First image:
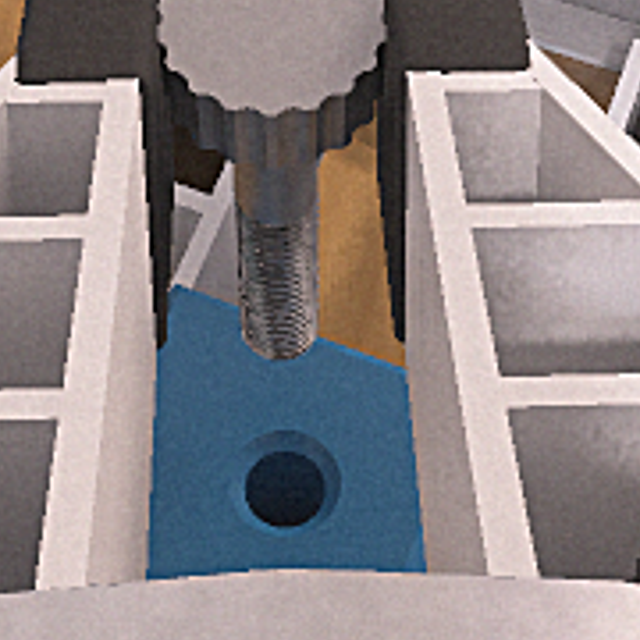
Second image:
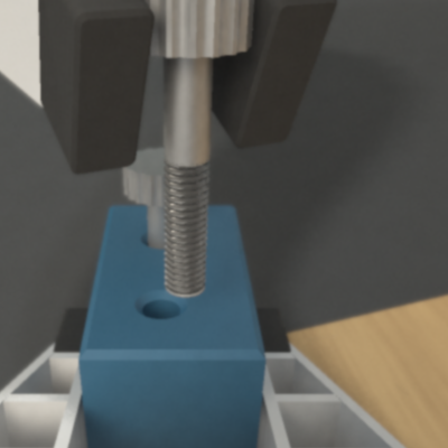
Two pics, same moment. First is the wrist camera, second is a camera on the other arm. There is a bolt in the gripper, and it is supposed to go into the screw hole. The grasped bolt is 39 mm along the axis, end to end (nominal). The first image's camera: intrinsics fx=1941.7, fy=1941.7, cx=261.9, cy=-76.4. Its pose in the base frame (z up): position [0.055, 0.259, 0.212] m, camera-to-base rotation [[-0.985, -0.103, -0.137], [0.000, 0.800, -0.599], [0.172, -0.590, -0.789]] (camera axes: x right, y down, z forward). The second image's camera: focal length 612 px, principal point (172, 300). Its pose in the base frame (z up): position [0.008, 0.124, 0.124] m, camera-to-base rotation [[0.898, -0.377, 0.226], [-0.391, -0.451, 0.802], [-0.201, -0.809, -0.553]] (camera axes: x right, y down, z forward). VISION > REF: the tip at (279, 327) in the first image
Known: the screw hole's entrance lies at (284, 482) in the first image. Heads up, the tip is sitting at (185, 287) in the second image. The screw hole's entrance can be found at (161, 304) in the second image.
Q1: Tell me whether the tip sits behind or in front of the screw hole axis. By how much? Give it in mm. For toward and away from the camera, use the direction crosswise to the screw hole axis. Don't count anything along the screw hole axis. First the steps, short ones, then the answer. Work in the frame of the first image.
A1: The first image: tip at (279, 327), screw hole at (284, 482)
The second image: tip at (185, 287), screw hole at (161, 304)
Let g be the gap along the axis, d the offset away from the first image's camera, and s the offset to the right in the first image
s ≈ -0.1 mm
In the first image it looks 11.4 mm out along the axis: 0.41 g + 0.91 d = 11.4
In the second image it looks 2.4 mm out along the axis: 0.83 g - 0.51 d - 0.22 s = 2.4
Solving: g = 8.3 mm, d = 8.8 mm
Answer: 8.8 mm behind
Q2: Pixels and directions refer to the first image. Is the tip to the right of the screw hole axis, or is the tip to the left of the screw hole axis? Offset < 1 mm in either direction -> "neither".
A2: neither
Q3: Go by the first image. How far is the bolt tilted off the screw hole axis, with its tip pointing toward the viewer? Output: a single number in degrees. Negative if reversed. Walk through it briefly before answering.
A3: If it were straight, the bolt would be seen about 29° from end-on
It's seen about 29° from end-on
Its back end leans 29 - 29 = 0°
Answer: 0
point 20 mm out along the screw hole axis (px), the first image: (281, 357)
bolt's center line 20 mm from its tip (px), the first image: (276, 184)
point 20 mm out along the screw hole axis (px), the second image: (159, 189)
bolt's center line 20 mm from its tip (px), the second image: (186, 153)
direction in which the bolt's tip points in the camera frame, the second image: [0.00, 0.84, 0.55]
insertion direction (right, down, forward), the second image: [0.00, 0.84, 0.55]
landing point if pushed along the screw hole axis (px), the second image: (184, 333)
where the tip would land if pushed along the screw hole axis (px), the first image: (281, 378)
